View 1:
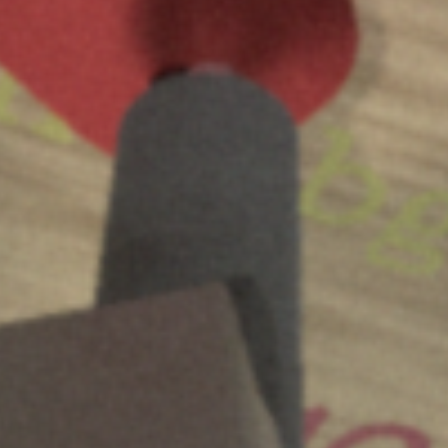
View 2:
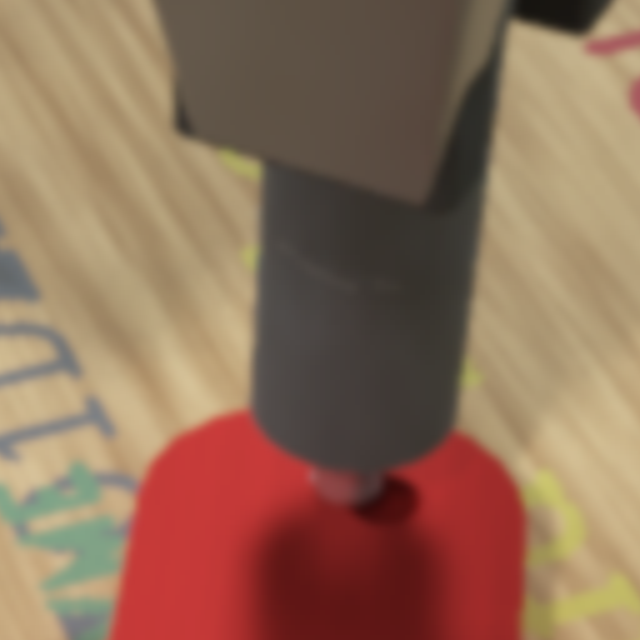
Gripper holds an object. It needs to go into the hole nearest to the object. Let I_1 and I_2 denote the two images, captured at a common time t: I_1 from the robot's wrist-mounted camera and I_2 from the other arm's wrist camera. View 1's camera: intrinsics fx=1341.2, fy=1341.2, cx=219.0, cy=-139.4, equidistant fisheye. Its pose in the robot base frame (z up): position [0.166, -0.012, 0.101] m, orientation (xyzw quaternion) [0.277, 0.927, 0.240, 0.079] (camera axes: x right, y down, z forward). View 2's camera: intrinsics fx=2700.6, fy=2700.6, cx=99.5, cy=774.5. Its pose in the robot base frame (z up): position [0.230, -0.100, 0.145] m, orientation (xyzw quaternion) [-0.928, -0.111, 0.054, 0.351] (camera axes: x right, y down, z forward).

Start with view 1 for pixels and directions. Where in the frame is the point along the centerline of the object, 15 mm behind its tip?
[204, 206]
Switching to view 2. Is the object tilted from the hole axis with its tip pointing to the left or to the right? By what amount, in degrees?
Left, 1°
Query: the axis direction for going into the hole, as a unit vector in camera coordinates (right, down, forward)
[0.02, 0.66, 0.75]
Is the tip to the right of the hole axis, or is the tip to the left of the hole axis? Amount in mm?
Left, 3 mm
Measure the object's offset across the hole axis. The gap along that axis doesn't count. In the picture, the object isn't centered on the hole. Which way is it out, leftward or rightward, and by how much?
Leftward, 3 mm
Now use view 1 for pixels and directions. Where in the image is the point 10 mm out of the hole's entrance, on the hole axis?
[173, 166]
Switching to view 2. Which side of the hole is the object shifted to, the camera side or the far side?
The far side, 1 mm.
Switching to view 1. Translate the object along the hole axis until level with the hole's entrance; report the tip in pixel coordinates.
[211, 82]
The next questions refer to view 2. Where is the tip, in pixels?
[346, 480]
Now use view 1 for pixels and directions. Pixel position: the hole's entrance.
[178, 90]
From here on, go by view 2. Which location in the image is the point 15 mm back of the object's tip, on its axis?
[361, 320]
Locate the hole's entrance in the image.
[383, 498]
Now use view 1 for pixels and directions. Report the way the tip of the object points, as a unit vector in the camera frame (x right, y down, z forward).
[0.03, -0.50, 0.87]
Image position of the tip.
[211, 85]
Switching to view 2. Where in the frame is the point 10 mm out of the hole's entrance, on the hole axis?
[391, 393]
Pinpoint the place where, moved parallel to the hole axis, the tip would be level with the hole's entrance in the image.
[346, 485]
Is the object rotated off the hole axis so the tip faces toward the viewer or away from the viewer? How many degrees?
0°
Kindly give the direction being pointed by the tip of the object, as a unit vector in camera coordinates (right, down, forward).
[0.00, 0.66, 0.75]
